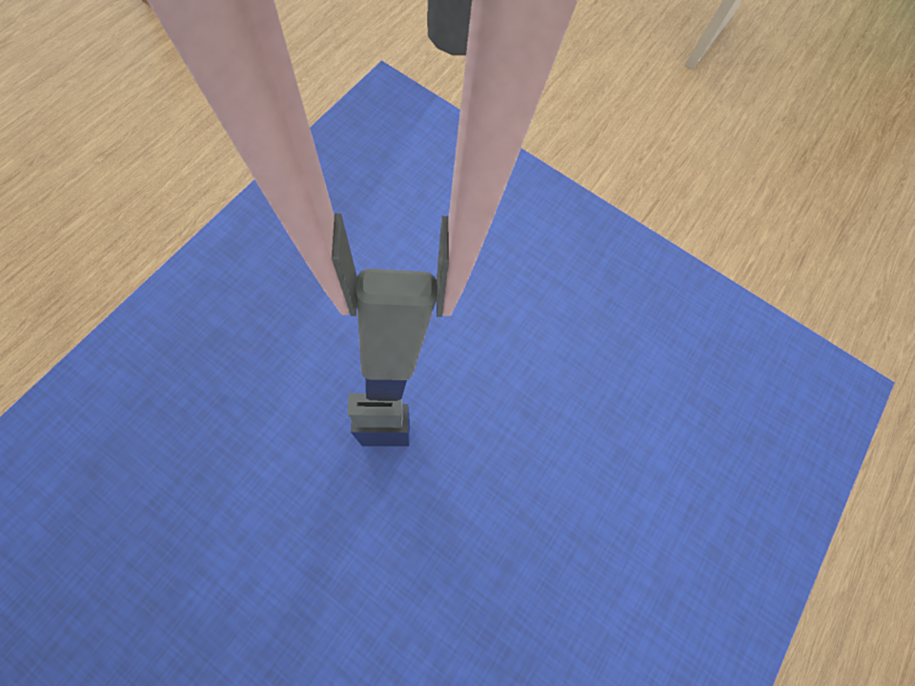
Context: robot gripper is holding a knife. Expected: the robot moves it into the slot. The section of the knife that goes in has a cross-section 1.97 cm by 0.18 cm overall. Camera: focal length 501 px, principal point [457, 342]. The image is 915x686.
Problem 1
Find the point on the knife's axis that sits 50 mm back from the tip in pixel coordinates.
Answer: [386, 378]

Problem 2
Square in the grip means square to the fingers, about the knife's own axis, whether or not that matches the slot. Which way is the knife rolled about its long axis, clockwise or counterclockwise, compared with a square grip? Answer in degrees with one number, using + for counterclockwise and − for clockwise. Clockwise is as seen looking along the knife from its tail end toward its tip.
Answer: 0

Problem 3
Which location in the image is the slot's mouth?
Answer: [374, 404]

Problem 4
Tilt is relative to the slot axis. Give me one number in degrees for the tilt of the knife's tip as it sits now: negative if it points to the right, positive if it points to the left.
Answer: +5°

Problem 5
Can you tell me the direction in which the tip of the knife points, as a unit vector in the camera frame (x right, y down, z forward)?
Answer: [-0.16, 0.32, 0.93]

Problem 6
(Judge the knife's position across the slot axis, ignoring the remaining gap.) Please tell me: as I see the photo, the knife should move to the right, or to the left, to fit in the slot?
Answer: To the left

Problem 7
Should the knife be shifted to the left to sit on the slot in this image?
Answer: Yes

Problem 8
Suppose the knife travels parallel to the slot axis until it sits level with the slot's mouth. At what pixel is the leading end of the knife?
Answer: [384, 402]

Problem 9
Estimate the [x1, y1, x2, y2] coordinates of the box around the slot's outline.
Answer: [356, 401, 392, 406]

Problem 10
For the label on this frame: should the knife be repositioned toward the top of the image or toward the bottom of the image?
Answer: Bottom

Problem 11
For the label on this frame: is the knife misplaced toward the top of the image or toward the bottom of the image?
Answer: Top

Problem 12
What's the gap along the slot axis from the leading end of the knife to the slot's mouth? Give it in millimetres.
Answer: Hard to tell when looking along the axis: about 0 to 11 mm. A side view would help.

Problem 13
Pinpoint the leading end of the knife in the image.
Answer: [383, 400]

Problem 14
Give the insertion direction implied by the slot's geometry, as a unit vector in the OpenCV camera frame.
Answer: [-0.08, 0.32, 0.94]

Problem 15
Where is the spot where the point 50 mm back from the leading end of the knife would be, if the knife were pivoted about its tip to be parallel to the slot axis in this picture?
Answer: [377, 377]
